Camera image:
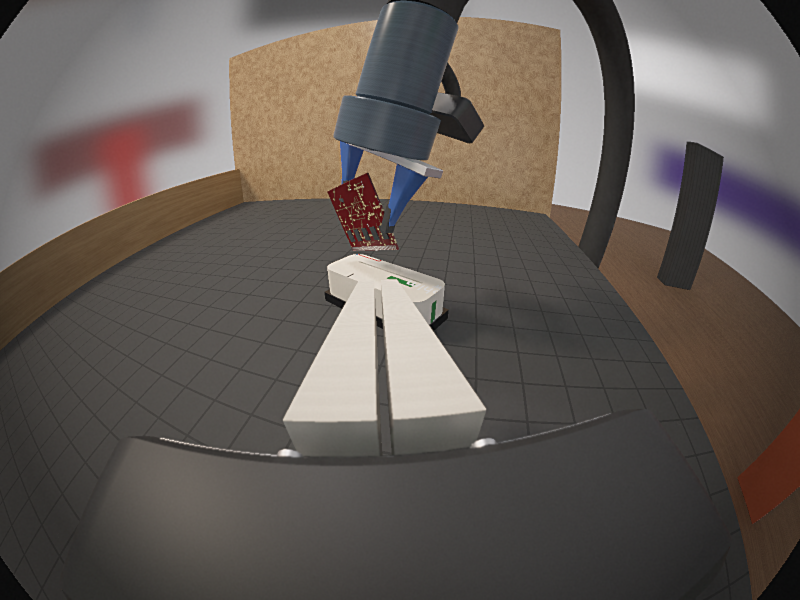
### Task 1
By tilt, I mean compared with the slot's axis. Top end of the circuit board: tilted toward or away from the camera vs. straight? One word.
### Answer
away
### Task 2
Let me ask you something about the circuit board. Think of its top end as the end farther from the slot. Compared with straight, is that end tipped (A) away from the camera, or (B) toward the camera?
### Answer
A
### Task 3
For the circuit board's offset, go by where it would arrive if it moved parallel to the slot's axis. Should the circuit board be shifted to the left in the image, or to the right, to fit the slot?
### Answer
It should be shifted to the right.
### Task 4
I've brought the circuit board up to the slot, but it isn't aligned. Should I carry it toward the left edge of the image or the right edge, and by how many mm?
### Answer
The right edge, 13 mm
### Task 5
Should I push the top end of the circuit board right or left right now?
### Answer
Right
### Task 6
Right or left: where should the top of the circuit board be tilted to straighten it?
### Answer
right
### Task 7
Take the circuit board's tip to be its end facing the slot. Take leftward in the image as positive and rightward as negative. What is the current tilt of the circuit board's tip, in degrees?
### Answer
-20.5°
